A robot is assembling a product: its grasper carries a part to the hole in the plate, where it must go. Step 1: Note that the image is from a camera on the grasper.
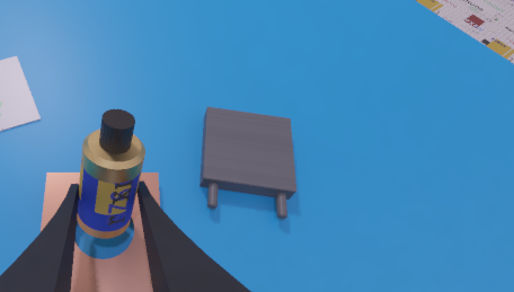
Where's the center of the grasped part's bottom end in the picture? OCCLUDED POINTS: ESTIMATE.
[103, 219]
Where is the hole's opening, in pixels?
[103, 228]
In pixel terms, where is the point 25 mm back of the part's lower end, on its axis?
[109, 181]
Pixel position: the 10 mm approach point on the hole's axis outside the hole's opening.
[103, 221]
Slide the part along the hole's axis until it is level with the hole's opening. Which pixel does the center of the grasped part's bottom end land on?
[103, 223]
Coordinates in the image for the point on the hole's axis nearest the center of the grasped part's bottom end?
[103, 224]
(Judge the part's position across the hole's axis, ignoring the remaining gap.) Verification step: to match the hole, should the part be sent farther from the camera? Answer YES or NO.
NO
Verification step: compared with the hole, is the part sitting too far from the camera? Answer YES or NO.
YES
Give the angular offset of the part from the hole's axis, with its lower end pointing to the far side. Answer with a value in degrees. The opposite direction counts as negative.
-16
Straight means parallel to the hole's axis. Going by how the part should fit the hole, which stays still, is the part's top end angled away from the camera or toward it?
The top end is angled 16 degrees away from the camera.
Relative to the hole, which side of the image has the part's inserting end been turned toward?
Left
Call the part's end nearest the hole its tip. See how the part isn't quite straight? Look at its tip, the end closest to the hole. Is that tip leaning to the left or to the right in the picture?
Left
